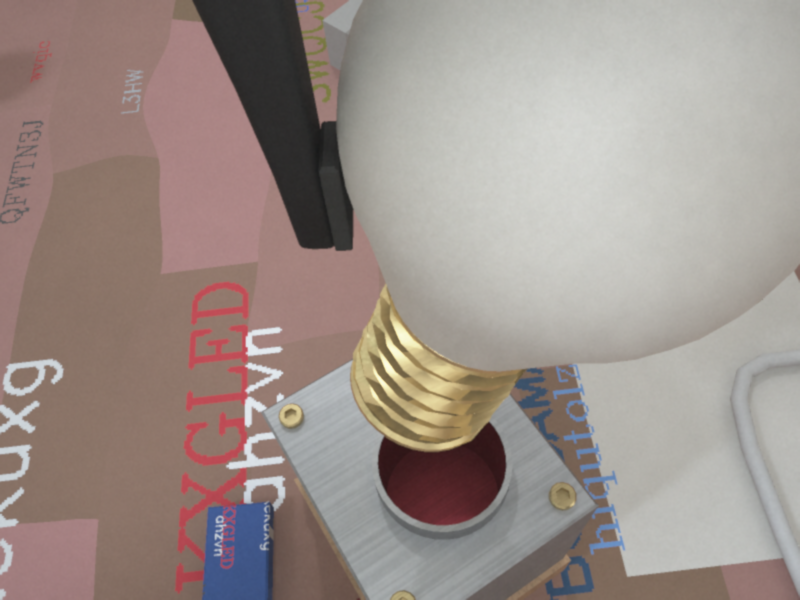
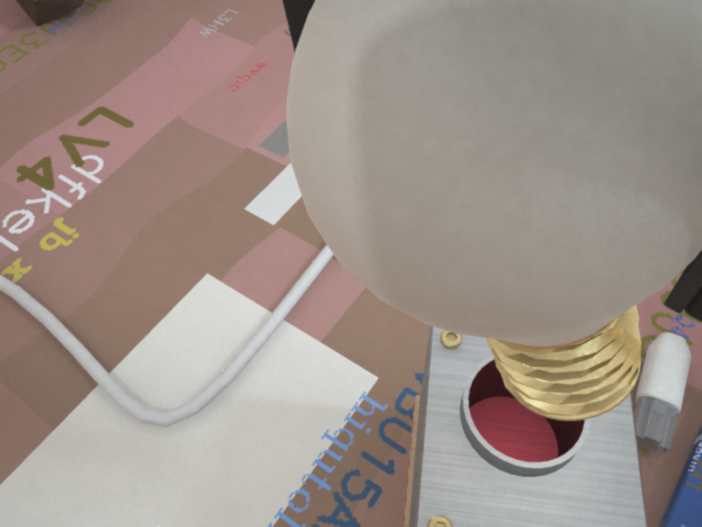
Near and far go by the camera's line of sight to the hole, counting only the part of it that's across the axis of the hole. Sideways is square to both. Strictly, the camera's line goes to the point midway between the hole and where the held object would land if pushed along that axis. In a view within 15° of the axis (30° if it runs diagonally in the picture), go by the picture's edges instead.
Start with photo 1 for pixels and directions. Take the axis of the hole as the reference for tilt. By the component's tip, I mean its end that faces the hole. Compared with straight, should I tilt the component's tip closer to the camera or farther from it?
Farther from the camera.

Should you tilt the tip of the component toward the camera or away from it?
away

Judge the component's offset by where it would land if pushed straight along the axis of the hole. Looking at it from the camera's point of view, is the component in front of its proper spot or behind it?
behind

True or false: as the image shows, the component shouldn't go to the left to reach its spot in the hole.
True

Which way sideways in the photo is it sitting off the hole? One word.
left

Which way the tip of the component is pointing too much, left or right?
It points too much to the left.

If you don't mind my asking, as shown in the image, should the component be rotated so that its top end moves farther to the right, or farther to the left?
Its top end should move 20° farther to the left.
